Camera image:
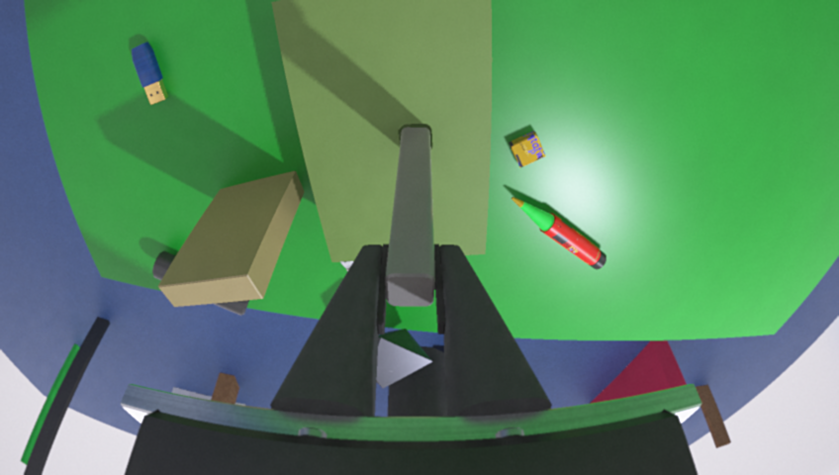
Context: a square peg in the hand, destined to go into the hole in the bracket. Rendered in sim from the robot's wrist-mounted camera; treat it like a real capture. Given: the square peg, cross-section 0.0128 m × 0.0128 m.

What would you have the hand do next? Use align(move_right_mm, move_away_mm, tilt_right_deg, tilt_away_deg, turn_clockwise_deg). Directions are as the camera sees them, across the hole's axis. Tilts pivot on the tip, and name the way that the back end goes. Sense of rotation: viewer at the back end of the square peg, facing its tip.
align(0.0, -0.2, 1, -1, -4)
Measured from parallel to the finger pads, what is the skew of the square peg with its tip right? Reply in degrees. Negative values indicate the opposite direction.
1
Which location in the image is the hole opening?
(415, 138)
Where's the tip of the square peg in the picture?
(415, 139)
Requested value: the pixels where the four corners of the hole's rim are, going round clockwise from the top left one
(398, 125), (430, 123), (432, 152), (401, 154)
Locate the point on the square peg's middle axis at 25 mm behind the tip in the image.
(414, 166)
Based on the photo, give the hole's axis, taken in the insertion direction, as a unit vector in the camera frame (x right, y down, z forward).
[0.00, -0.62, 0.78]
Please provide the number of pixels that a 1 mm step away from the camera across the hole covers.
2.0
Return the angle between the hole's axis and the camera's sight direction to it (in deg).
25
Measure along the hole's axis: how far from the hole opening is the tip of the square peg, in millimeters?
0.3 mm
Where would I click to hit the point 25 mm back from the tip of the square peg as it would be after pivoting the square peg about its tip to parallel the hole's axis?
(416, 166)
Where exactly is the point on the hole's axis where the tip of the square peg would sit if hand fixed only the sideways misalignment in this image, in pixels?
(415, 139)
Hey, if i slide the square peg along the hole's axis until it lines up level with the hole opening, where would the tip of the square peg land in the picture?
(415, 139)
